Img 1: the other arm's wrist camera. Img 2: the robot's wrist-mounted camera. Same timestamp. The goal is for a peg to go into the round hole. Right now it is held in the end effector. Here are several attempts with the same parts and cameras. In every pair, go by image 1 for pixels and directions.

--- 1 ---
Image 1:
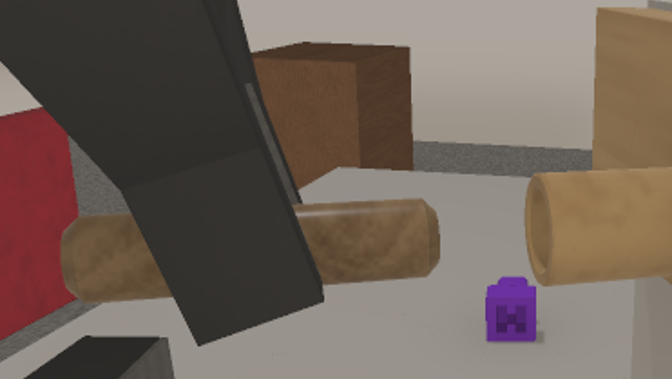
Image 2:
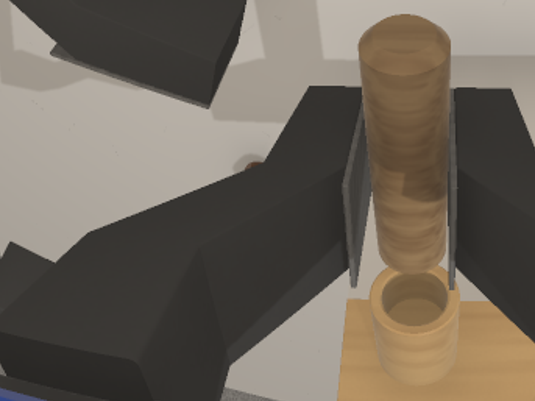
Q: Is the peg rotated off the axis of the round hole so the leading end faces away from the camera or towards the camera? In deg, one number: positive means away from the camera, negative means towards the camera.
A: 0
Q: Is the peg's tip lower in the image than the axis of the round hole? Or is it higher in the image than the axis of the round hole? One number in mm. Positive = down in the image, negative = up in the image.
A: 0.0
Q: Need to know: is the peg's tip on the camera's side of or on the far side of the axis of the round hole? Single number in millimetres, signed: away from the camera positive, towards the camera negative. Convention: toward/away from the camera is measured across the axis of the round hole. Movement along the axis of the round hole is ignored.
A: 0.0
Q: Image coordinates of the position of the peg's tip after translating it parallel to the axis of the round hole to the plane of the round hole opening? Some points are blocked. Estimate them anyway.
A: (538, 230)
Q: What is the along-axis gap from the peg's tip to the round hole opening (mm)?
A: 17.1 mm

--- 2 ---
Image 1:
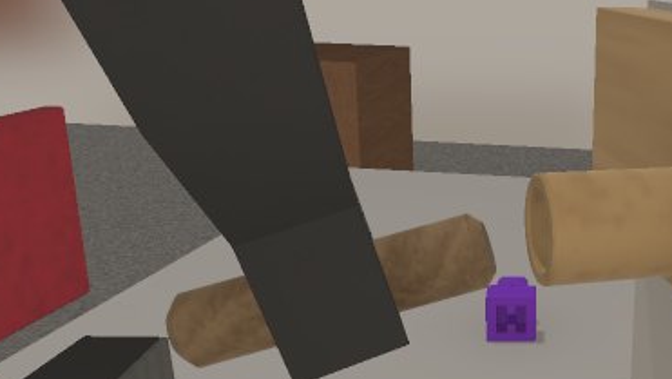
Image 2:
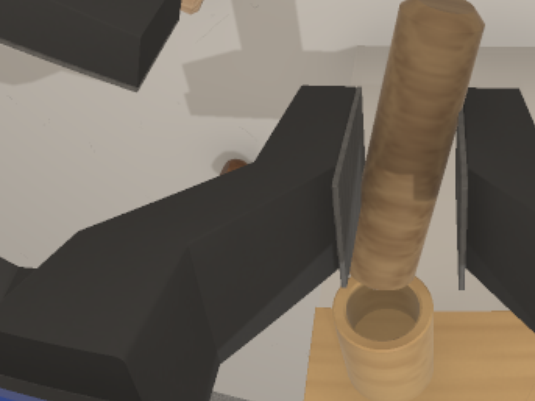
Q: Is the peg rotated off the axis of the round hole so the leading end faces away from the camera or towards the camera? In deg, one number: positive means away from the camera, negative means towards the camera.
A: -17
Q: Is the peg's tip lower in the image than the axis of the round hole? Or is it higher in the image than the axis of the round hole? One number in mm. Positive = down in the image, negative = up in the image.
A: +2.3
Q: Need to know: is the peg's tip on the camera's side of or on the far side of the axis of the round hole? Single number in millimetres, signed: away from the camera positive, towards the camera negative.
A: +0.3
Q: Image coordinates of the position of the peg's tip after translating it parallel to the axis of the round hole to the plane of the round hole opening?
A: (538, 243)
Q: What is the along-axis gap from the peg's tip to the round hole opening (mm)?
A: 8.5 mm

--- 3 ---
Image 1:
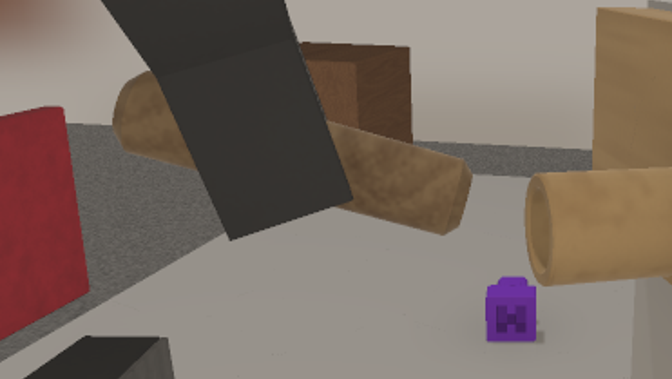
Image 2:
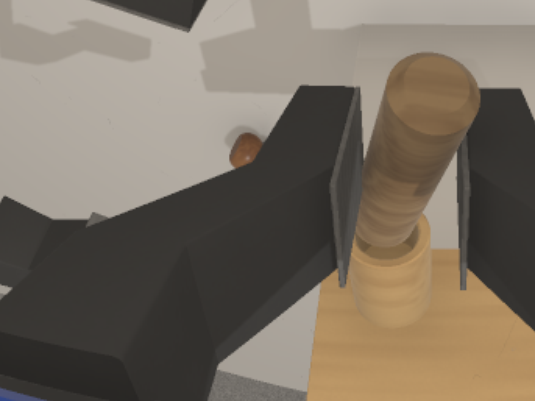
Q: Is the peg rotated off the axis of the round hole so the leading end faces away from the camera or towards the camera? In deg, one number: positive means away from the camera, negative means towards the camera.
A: -7
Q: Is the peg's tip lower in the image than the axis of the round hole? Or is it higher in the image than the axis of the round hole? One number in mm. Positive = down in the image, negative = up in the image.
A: -5.5
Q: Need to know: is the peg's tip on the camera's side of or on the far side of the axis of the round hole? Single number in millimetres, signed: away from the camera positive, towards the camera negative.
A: -1.6
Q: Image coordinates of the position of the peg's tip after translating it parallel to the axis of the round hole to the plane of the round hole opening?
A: (538, 197)
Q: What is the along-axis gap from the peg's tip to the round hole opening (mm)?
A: 12.2 mm

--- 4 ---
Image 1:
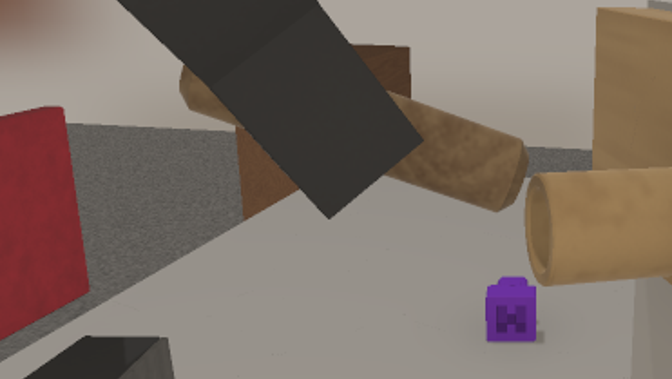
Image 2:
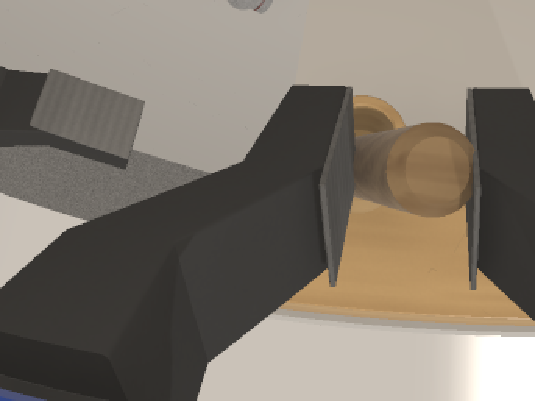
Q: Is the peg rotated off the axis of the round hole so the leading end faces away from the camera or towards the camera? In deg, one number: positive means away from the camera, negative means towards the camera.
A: -4
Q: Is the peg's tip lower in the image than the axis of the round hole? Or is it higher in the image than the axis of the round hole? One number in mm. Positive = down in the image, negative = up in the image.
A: -8.5
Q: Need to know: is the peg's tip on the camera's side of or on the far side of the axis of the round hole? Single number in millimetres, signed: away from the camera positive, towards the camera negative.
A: -1.9
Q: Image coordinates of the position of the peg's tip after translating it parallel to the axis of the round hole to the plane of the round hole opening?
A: (537, 178)
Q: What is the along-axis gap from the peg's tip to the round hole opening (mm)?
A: 3.1 mm
